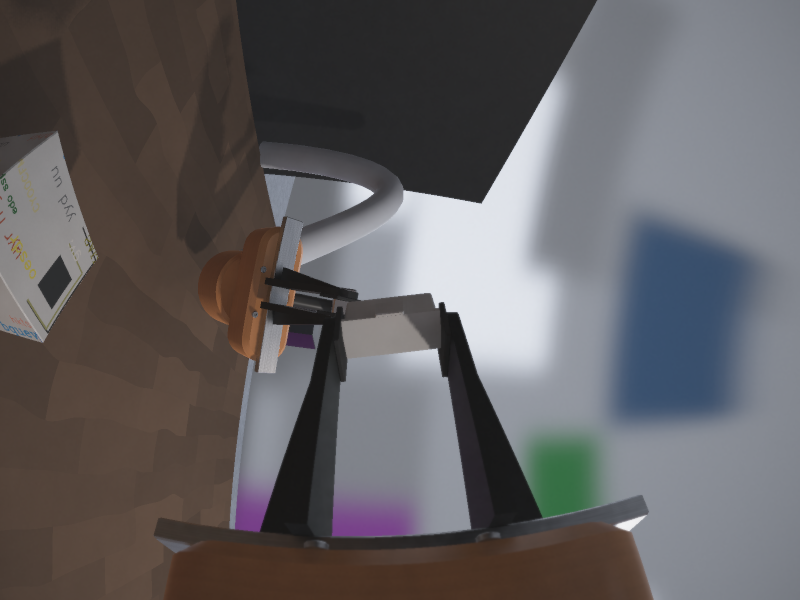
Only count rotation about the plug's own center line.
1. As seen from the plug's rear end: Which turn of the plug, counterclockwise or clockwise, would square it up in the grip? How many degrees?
4° clockwise
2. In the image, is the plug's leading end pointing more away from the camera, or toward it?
away
